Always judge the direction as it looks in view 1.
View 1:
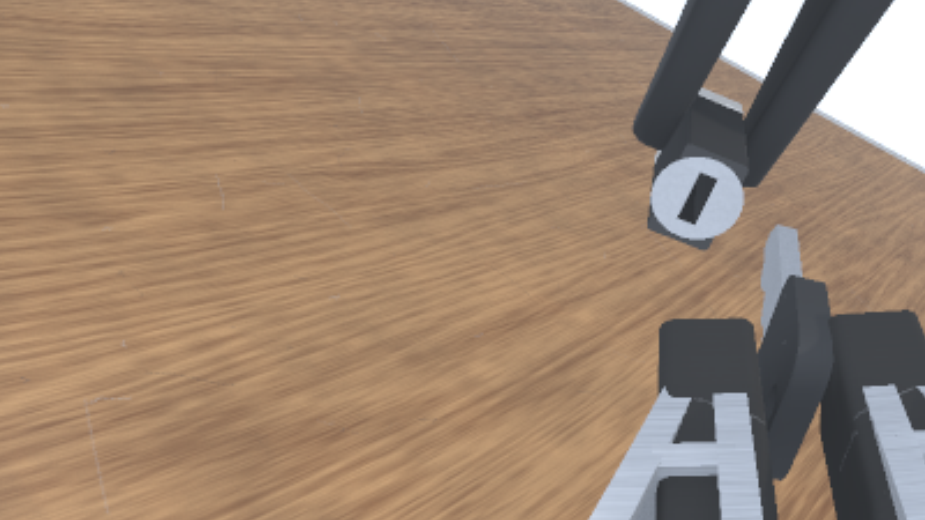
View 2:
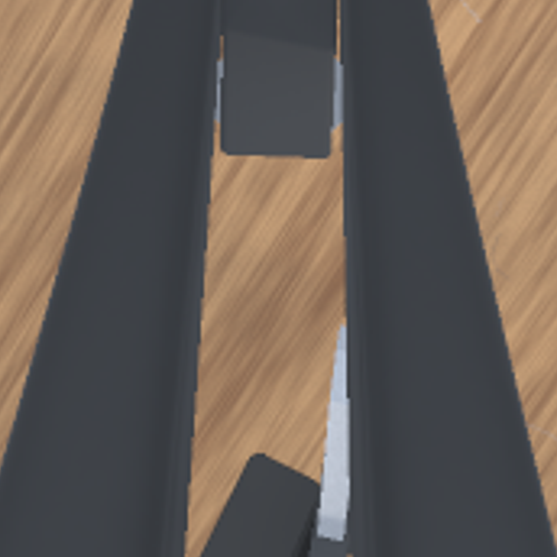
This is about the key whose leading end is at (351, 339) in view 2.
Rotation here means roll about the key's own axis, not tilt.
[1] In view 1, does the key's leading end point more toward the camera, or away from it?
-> away

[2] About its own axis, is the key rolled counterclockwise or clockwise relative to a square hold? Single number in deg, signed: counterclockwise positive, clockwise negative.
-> -16

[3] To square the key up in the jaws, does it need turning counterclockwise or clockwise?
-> counterclockwise
